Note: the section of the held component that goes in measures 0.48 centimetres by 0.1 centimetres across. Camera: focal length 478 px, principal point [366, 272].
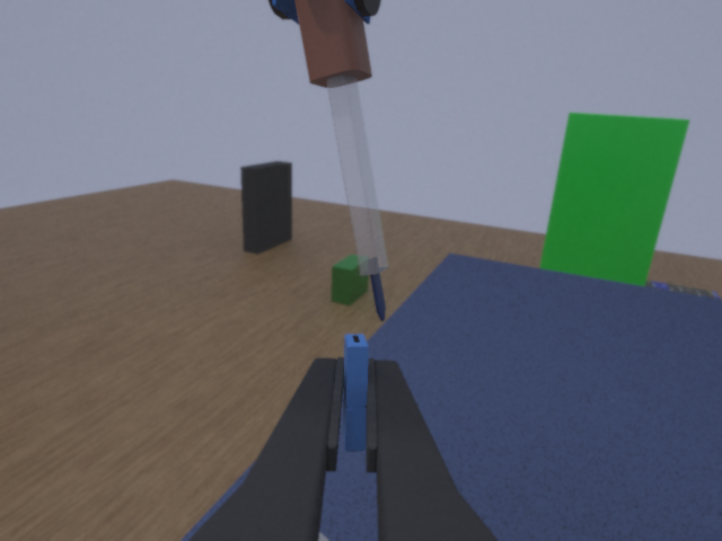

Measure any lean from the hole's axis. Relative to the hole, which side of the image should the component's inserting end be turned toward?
Left
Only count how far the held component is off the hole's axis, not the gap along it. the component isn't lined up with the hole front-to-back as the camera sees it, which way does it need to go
forward, toward the camera
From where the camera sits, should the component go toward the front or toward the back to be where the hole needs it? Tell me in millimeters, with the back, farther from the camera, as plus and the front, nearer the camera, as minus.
-15 mm
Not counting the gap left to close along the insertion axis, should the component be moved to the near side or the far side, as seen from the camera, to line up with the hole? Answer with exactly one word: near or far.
near
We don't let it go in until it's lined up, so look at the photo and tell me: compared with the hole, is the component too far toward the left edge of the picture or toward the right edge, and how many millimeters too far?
Toward the right edge, 6 mm
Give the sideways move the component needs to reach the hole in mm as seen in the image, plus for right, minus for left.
-6 mm
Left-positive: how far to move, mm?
6 mm
